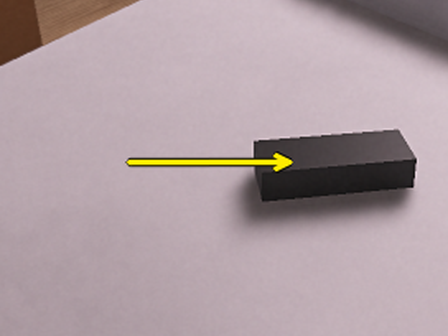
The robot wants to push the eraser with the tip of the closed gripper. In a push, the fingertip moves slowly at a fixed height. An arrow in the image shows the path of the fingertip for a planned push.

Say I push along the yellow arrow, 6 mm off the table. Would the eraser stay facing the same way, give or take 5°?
Yes.
